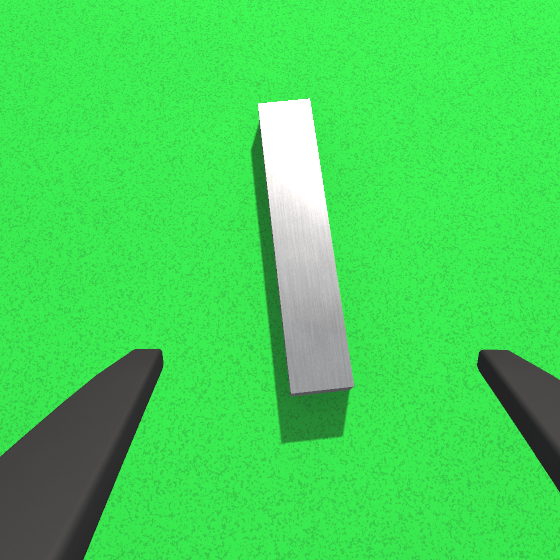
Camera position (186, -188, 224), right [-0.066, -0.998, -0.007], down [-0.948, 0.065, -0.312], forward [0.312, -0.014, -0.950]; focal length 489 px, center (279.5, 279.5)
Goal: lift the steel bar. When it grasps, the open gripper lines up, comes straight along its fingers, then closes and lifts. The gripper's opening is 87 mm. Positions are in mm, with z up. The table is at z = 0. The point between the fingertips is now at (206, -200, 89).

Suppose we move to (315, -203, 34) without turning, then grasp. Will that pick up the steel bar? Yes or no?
No

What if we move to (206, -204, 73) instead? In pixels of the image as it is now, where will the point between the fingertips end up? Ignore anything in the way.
(329, 365)

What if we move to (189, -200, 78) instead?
(322, 423)

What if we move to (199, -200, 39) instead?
(312, 399)

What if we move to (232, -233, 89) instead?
(424, 263)

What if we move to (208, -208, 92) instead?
(352, 348)

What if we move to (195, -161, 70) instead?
(193, 413)

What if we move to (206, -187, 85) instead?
(275, 363)

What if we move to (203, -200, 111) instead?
(328, 356)
